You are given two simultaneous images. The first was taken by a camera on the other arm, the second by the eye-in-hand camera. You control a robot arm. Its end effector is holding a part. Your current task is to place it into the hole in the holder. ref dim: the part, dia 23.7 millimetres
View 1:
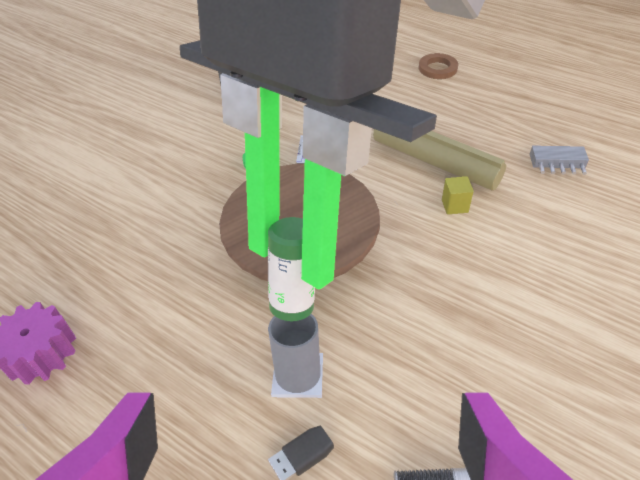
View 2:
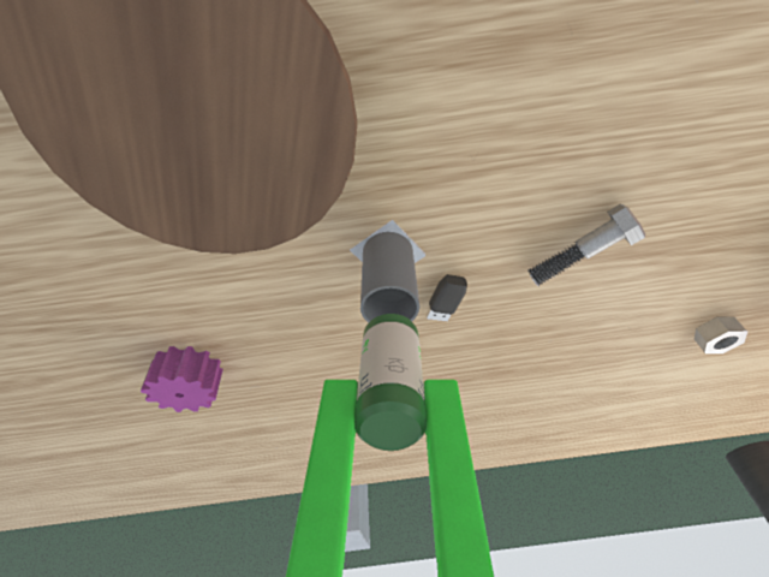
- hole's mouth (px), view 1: (293, 327)
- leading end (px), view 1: (291, 308)
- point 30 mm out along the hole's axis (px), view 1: (289, 290)
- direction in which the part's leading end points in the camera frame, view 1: [-0.04, 0.82, 0.57]
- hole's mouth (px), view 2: (390, 308)
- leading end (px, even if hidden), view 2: (390, 333)
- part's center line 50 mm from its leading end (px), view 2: (390, 429)
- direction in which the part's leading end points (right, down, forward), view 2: [0.00, -0.54, 0.84]
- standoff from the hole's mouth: 16 mm
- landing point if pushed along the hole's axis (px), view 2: (389, 308)
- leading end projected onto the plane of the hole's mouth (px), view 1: (293, 327)

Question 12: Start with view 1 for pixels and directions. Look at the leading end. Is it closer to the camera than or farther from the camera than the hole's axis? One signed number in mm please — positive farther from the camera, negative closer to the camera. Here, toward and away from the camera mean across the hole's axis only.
0

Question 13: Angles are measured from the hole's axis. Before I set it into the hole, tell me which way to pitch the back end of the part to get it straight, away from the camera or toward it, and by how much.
Toward the camera by 7.2°

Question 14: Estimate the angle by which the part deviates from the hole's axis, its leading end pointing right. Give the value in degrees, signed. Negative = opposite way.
-5.2

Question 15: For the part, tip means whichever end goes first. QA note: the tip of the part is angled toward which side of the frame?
Left
